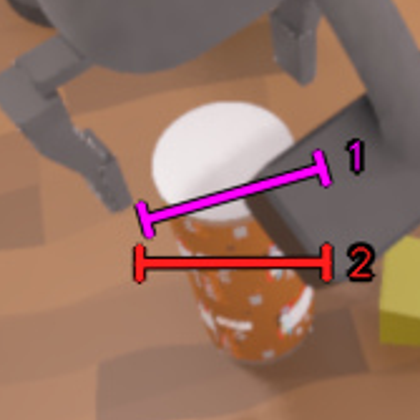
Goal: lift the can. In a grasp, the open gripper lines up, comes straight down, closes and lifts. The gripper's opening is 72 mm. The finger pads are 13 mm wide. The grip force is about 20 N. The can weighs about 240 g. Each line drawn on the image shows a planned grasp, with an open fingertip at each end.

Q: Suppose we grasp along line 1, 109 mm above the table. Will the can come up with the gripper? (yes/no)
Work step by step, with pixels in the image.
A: Open fingertips: (145, 219) and (322, 168)
Way in: clear.
The fingers overlap it by 25 mm from their tips.
Width at the pads: 52 mm
Once gripped, the pads press on it head-on.
Weight: about 240 g
Center of mass: (244, 246), 1 mm horizontally from the middle of where it's gripped
The pads can hold that.
Answer: yes
